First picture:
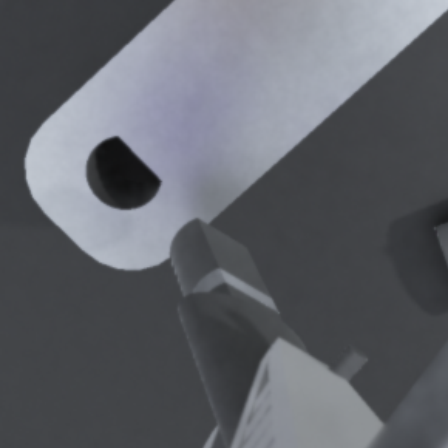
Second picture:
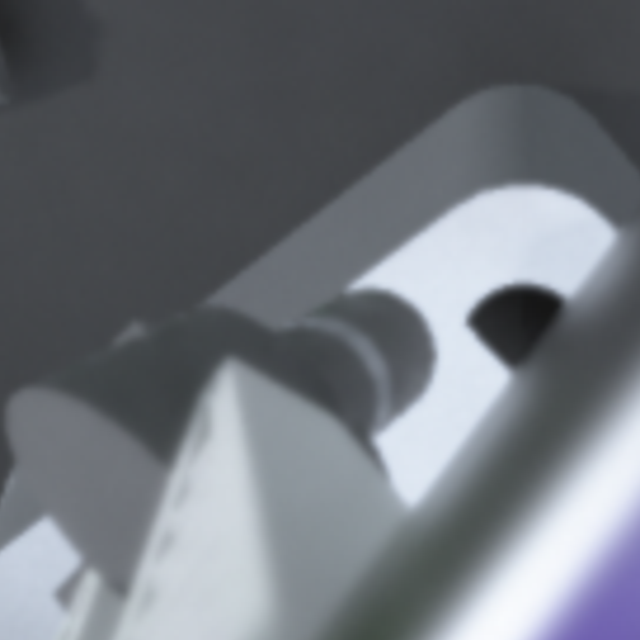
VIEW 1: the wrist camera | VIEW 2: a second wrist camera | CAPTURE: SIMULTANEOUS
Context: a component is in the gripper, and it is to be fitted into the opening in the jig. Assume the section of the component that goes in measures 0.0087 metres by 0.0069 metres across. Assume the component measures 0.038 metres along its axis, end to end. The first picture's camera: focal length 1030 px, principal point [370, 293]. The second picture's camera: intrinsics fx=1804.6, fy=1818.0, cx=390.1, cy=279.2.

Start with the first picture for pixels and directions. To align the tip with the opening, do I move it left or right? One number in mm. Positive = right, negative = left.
-10.3
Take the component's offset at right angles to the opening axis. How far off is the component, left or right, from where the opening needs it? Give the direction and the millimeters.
10.3 mm right
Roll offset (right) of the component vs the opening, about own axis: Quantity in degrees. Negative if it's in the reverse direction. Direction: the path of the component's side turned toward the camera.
-9
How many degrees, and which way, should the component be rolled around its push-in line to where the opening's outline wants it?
9° clockwise.
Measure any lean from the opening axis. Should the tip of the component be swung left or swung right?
It should be swung right.
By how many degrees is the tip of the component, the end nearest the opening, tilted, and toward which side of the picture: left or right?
14° to the left
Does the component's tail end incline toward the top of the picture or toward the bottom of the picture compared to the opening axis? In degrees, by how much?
down, 16°
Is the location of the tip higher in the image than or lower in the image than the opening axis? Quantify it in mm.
lower, 6.0 mm
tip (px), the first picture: [207, 247]
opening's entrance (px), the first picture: [124, 173]
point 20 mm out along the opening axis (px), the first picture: [100, 210]
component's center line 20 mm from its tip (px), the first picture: [253, 352]
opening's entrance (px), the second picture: [523, 337]
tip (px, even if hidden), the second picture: [375, 351]
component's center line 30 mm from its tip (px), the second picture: [200, 474]
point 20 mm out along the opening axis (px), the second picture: [529, 489]
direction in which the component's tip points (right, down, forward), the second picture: [0.29, -0.17, 0.94]
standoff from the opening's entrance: 13.3 mm
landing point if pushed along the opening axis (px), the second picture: [384, 261]
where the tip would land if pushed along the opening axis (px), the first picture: [212, 219]
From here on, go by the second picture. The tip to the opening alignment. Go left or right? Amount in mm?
right, 10.3 mm
